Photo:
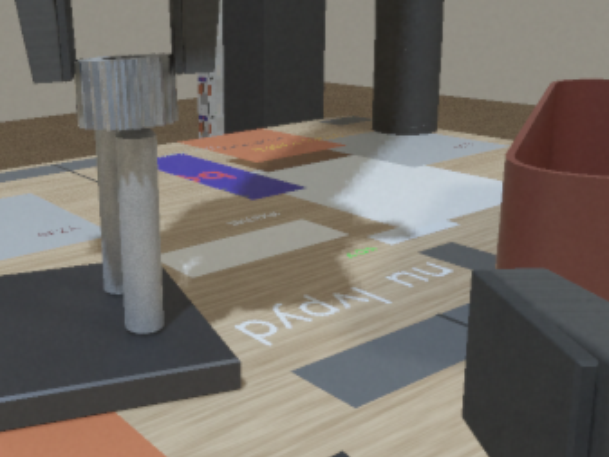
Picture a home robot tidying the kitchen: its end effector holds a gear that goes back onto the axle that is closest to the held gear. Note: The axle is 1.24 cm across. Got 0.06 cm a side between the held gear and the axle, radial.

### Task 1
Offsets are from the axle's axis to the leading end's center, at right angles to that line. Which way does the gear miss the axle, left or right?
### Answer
left

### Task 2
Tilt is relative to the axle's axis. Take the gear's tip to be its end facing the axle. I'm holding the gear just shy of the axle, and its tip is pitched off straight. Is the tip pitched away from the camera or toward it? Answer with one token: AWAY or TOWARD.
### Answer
TOWARD

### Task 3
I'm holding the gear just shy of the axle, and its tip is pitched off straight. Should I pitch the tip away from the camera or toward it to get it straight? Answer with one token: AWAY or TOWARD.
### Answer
AWAY

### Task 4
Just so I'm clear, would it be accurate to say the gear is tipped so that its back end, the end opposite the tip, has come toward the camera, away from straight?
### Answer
No
